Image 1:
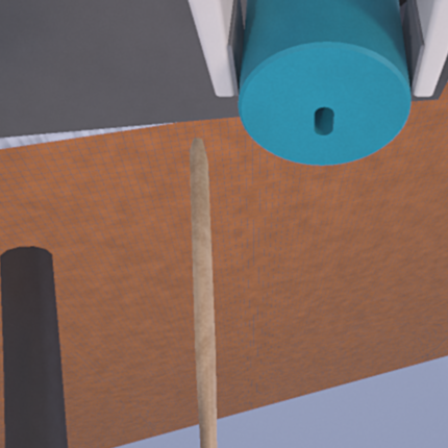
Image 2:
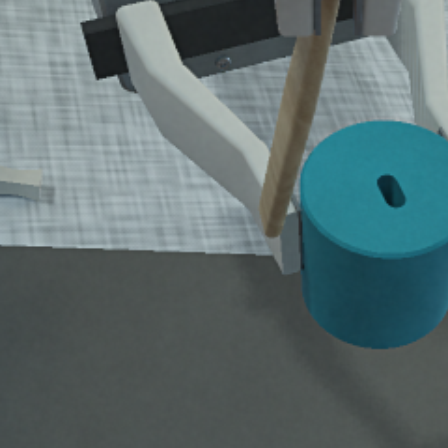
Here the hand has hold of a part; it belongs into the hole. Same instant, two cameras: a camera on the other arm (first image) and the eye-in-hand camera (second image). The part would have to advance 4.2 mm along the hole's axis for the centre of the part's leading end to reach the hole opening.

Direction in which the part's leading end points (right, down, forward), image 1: [-0.09, -0.96, 0.26]
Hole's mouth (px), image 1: [323, 121]

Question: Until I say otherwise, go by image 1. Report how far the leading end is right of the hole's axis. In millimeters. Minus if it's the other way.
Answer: -31.7

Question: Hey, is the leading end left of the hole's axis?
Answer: Yes

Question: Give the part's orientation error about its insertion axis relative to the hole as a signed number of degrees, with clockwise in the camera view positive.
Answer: 4°

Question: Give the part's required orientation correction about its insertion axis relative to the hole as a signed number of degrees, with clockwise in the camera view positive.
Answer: -4°
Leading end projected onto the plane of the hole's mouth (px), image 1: [200, 130]
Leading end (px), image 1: [198, 143]
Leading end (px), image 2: [268, 226]
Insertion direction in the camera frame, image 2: [-0.01, 0.52, 0.86]
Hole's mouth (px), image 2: [391, 191]

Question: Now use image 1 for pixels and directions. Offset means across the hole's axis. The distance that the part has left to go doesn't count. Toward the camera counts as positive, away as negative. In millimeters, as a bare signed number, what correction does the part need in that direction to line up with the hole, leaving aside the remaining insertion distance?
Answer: 7.0

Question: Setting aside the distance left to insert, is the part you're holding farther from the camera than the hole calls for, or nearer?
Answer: Farther
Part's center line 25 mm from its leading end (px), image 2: [281, 172]

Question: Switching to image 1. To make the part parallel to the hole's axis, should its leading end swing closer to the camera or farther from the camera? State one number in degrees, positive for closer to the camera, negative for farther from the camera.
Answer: -12

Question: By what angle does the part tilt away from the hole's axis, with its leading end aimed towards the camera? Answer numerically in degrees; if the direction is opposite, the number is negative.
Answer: 12

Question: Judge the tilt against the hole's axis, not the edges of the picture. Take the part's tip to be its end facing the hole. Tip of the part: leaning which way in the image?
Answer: Left

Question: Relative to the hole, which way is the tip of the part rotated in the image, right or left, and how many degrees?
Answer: Left, 6 degrees
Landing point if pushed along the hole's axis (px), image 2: [268, 237]
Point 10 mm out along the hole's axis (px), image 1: [324, 152]
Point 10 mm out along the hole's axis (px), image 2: [394, 163]
